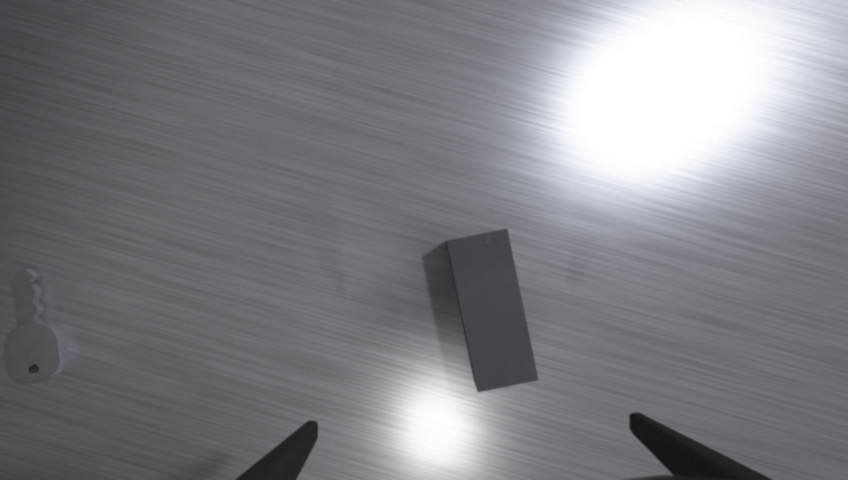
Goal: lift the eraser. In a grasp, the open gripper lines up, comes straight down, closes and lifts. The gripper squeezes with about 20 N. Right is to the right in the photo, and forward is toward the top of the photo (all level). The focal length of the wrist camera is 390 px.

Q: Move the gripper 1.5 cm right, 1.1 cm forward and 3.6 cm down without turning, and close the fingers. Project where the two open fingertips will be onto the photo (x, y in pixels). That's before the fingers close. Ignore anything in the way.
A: [391, 349] and [620, 343]

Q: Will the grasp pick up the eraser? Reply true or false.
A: false

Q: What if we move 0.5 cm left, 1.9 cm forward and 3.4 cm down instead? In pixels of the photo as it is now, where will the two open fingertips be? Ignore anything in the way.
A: [330, 328] and [562, 321]

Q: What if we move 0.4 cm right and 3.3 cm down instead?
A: [357, 384] and [592, 378]
